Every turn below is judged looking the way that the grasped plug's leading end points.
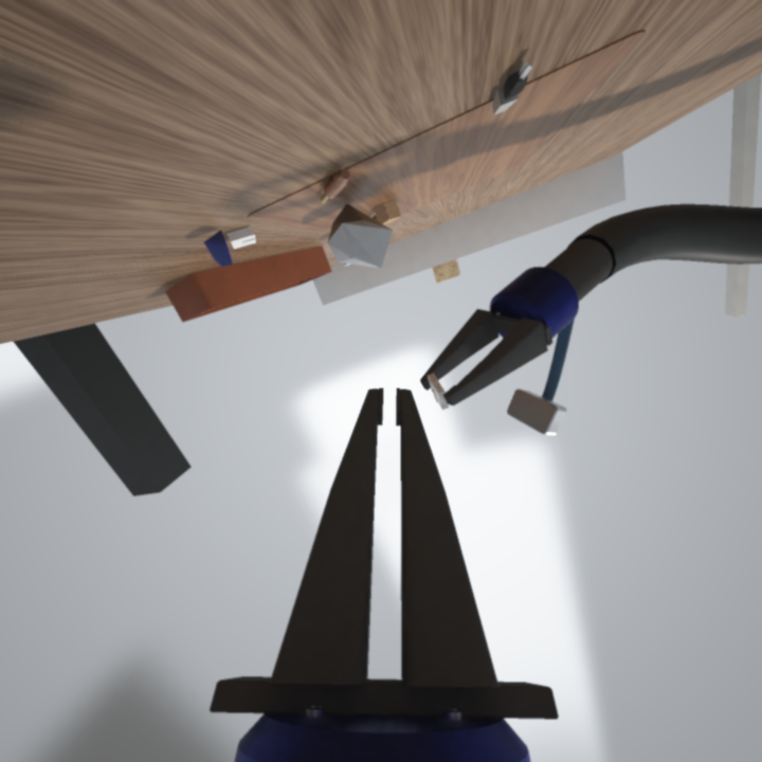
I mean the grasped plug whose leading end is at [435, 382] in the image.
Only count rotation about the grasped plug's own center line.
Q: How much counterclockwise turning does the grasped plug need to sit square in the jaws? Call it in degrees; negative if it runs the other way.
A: -19
